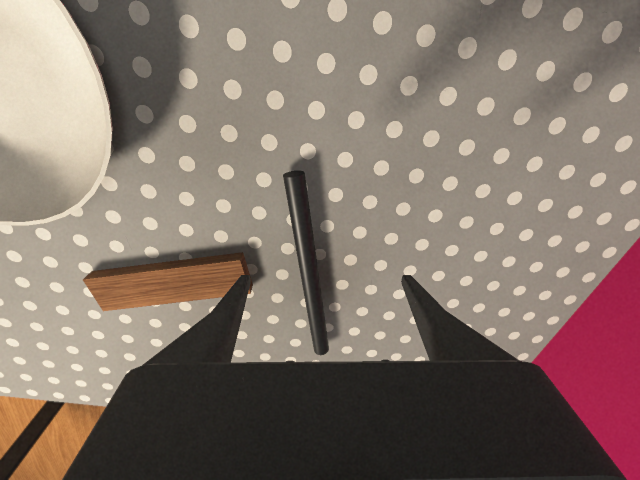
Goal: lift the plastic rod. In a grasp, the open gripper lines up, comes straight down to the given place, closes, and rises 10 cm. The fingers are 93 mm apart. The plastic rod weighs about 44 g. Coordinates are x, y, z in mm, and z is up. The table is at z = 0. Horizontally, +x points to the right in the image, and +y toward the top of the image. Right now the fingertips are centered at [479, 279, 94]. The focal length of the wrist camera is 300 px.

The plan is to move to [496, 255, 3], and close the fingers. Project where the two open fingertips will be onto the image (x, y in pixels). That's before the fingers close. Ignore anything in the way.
[290, 238] and [391, 239]

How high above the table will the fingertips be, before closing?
3 mm

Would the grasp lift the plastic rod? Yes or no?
Yes
